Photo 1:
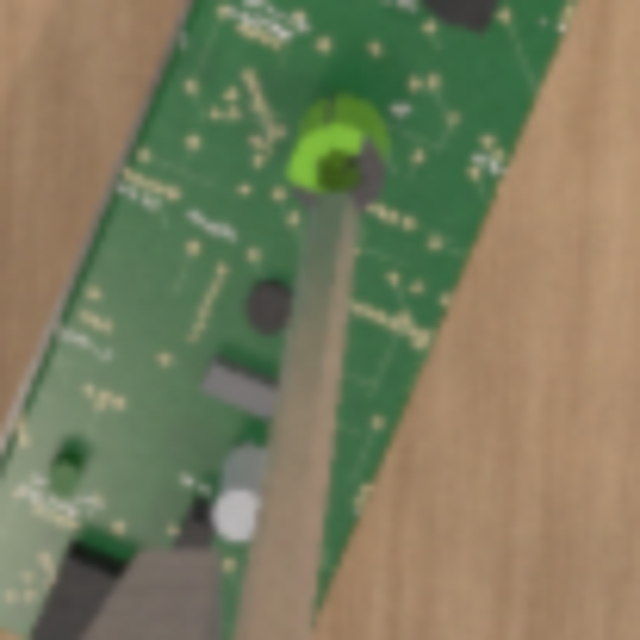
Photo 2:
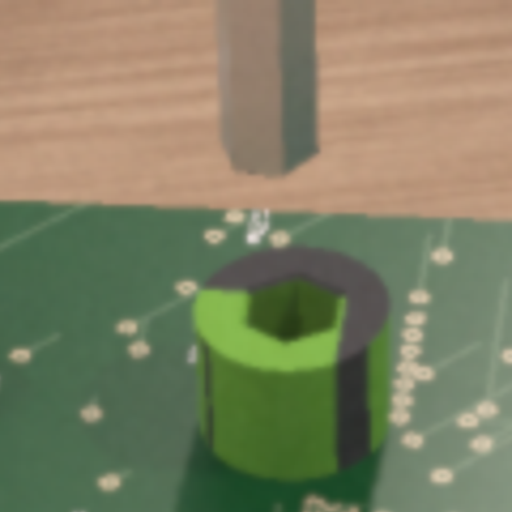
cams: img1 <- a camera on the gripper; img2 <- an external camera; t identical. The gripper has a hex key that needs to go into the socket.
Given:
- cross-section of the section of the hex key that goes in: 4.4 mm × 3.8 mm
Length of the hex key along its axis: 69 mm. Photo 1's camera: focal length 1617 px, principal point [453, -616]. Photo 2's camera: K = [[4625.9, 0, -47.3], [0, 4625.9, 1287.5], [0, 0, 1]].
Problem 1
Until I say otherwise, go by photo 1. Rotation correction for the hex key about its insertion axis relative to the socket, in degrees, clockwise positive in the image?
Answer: +23

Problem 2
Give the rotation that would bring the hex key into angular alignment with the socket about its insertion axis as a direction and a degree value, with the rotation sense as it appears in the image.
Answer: clockwise 23 deg

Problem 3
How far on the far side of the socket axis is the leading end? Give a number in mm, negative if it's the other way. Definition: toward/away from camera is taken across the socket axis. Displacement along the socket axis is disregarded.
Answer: -0.8

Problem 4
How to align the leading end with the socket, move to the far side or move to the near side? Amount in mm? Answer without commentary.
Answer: Far side, 0.8 mm
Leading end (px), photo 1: [333, 211]
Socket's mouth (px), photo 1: [337, 173]
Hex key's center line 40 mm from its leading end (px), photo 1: [287, 534]
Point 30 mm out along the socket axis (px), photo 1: [308, 368]
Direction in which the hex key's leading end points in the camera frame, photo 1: [0.00, 0.00, 1.00]
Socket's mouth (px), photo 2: [292, 307]
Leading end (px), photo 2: [269, 152]
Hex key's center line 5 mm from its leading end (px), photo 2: [266, 56]
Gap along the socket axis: 8.4 mm
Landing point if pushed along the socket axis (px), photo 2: [275, 306]
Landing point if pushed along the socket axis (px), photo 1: [340, 165]

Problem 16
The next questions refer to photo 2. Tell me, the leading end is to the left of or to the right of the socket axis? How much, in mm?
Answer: Left, 0.8 mm
